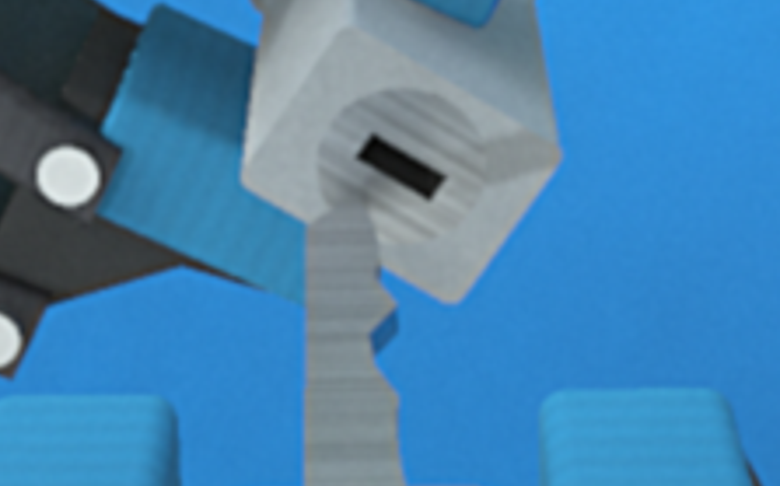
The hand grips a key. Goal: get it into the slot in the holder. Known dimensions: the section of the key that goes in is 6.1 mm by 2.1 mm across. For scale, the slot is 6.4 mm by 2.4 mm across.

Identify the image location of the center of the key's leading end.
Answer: (350, 217)

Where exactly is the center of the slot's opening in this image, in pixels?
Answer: (401, 166)

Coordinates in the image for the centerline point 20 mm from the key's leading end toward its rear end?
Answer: (354, 375)

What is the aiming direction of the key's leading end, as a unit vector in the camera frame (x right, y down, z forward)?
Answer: [-0.02, -0.32, 0.95]

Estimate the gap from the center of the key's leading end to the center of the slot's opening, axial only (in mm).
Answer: 2

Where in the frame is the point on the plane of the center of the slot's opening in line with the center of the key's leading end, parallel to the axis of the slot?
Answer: (351, 205)

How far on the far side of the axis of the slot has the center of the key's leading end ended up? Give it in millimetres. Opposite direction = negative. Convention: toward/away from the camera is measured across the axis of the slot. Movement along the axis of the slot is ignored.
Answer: 3

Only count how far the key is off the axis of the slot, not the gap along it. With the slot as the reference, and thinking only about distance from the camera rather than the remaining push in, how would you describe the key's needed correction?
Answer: Closer to the camera

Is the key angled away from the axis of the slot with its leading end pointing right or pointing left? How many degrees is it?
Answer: 1° left

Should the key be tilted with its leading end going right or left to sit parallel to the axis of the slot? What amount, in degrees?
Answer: 1° right

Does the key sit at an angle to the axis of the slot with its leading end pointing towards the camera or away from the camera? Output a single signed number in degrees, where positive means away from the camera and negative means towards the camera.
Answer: -3

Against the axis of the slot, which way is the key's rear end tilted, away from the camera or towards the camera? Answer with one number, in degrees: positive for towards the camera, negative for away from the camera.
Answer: -3

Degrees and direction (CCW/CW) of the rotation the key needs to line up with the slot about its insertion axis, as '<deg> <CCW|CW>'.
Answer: 33 CW

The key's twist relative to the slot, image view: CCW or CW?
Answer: CCW
